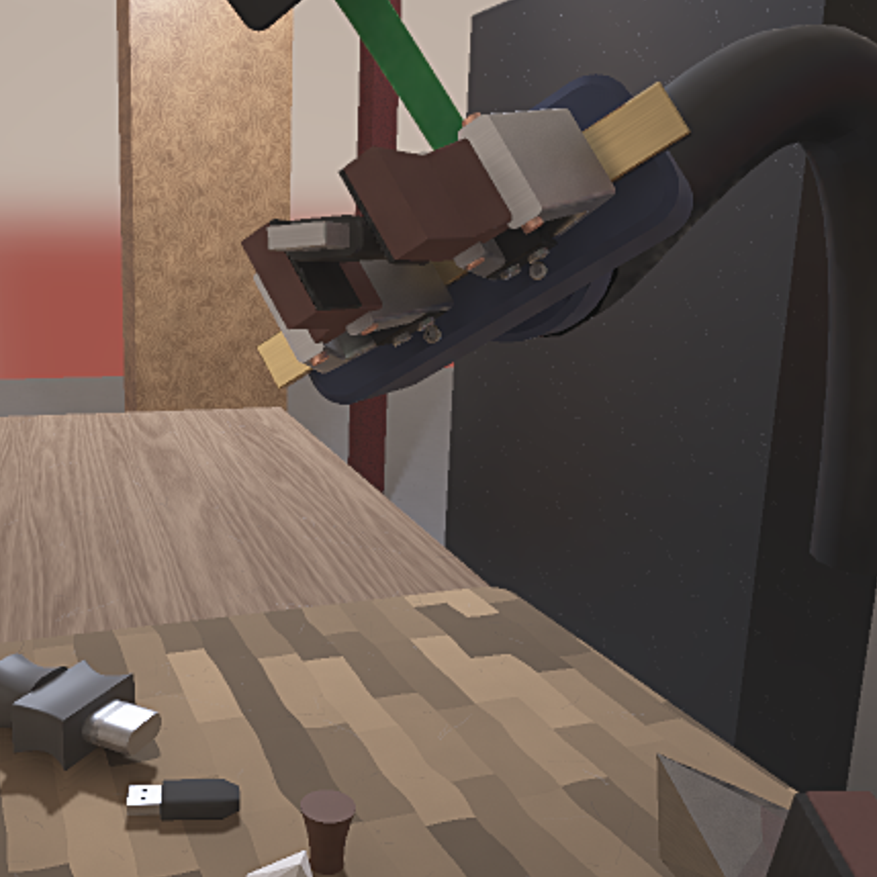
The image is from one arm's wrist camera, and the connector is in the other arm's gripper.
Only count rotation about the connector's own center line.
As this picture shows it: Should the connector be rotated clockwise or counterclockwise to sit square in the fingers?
counterclockwise
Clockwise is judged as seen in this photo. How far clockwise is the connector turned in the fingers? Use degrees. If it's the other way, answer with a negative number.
28
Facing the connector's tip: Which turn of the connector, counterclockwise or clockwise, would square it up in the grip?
counterclockwise
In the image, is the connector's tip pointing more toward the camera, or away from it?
toward
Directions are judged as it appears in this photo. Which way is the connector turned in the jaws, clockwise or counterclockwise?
clockwise
